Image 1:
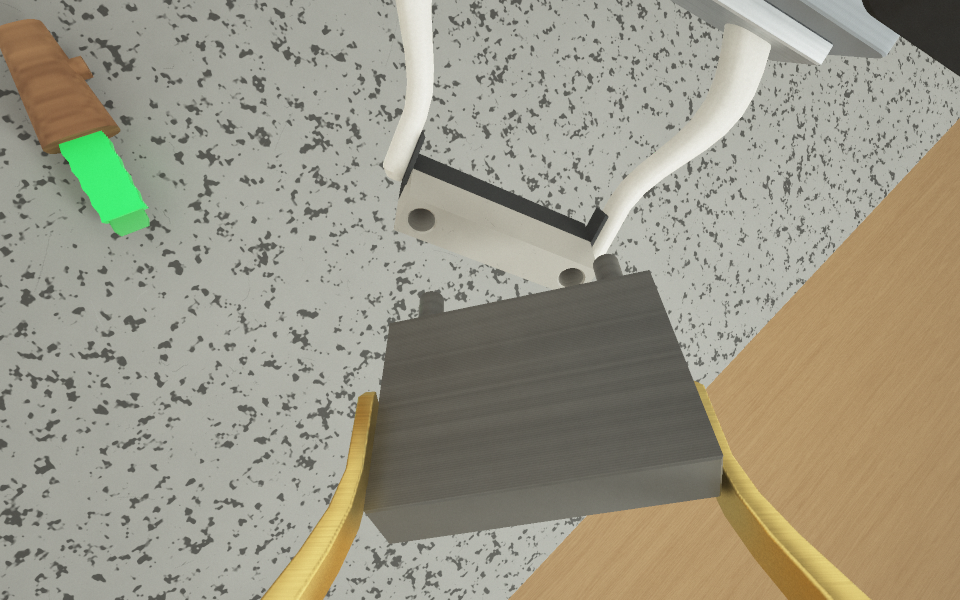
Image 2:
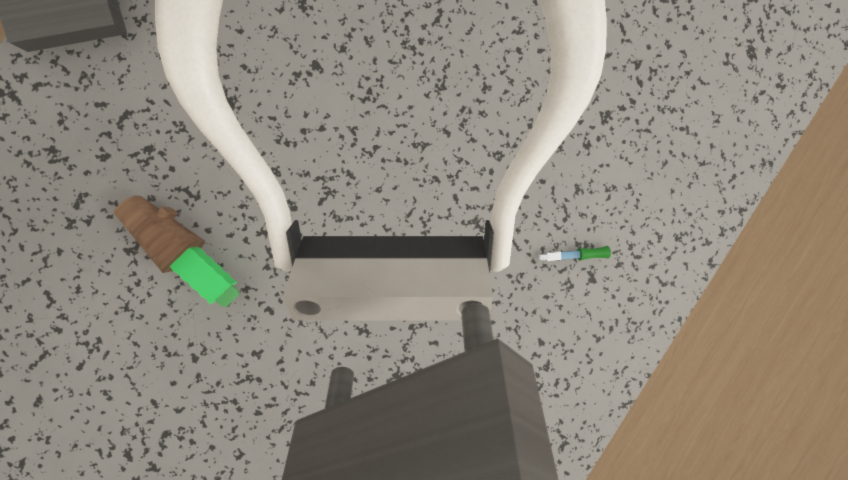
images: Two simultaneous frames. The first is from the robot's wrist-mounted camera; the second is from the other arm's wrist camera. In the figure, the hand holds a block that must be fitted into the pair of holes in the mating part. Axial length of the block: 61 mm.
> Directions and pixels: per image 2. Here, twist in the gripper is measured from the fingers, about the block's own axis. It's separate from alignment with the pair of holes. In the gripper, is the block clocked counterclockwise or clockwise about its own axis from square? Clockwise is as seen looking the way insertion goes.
counterclockwise
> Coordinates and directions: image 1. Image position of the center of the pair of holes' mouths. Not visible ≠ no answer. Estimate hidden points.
(499, 251)
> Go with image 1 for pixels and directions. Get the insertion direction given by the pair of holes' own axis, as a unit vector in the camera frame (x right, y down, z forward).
[-0.02, -0.66, 0.75]
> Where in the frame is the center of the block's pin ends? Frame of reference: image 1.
(516, 281)
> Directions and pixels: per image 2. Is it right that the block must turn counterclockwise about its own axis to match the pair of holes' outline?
no
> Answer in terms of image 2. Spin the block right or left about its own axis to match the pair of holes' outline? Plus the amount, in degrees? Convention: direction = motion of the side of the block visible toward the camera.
right, 40°
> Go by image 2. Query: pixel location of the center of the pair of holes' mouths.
(389, 309)
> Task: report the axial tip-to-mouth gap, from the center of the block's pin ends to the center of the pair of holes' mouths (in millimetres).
11 mm
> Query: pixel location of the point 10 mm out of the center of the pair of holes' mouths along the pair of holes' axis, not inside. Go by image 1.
(501, 274)
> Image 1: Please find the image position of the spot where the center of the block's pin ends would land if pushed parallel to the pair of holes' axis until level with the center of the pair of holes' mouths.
(513, 255)
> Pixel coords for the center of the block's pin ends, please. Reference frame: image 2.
(402, 343)
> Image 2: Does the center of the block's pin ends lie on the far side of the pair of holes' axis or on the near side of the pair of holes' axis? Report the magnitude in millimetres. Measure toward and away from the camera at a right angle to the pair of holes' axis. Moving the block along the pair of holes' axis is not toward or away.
near side, 1 mm
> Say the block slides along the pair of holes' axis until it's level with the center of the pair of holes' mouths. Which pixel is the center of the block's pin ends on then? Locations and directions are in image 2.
(403, 308)
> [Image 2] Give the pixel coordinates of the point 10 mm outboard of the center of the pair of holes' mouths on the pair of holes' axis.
(386, 341)
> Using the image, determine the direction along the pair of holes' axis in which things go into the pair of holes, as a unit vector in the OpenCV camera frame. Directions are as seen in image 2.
[0.00, -0.70, 0.72]
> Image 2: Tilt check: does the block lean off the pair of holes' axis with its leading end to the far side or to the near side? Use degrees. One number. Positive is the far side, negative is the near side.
0
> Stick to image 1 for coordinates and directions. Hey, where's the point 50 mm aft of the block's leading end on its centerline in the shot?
(535, 449)
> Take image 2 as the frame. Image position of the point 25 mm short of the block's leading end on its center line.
(396, 452)
